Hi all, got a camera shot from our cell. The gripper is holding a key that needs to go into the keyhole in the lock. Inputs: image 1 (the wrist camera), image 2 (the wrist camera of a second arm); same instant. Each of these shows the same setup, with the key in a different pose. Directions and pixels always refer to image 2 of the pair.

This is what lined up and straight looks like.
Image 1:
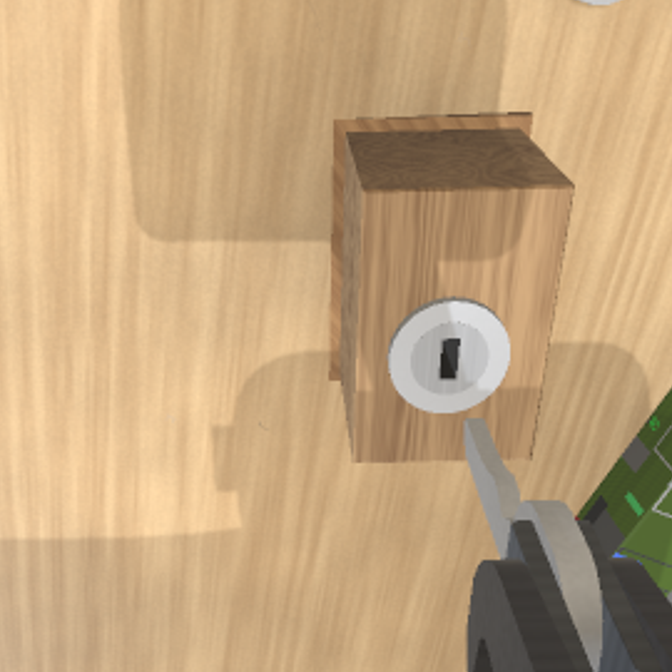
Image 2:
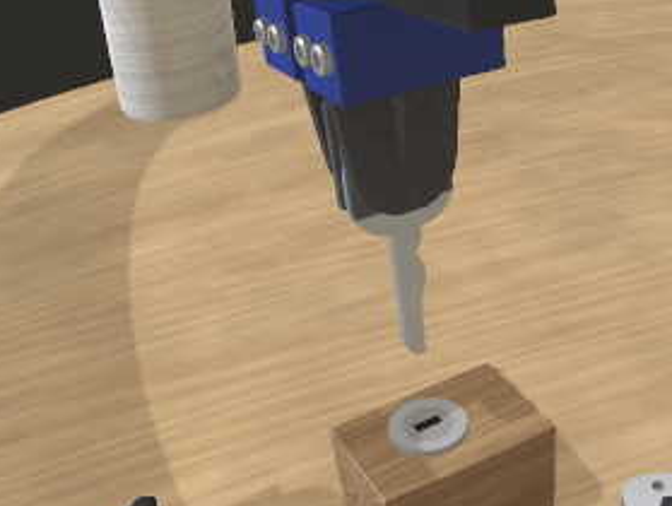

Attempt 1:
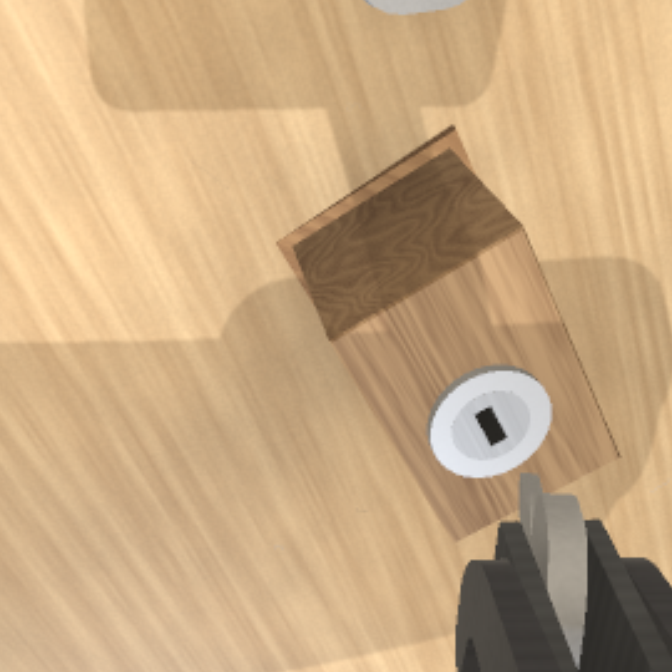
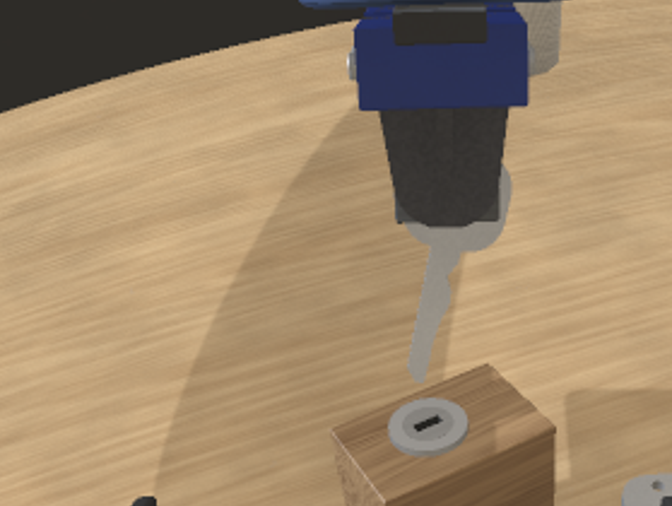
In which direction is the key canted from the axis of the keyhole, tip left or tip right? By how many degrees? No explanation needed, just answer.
left, 17°
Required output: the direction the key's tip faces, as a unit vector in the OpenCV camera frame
[-0.18, 0.88, 0.43]
